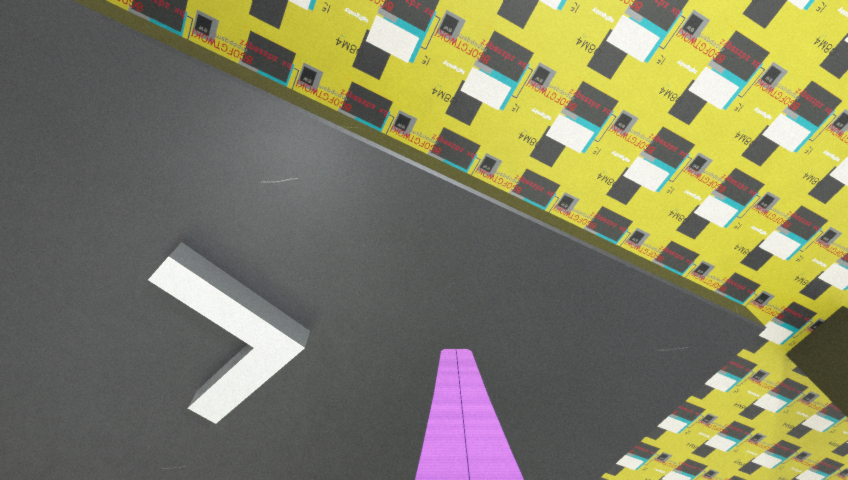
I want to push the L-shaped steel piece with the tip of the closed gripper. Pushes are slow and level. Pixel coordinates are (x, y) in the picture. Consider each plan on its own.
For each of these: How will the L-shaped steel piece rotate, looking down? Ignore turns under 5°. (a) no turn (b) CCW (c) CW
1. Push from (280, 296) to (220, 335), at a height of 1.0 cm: b
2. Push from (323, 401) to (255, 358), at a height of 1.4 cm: a
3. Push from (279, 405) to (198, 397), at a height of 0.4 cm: c
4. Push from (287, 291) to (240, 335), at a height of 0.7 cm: a
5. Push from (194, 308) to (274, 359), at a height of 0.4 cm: a
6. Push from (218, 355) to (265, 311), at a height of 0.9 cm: a
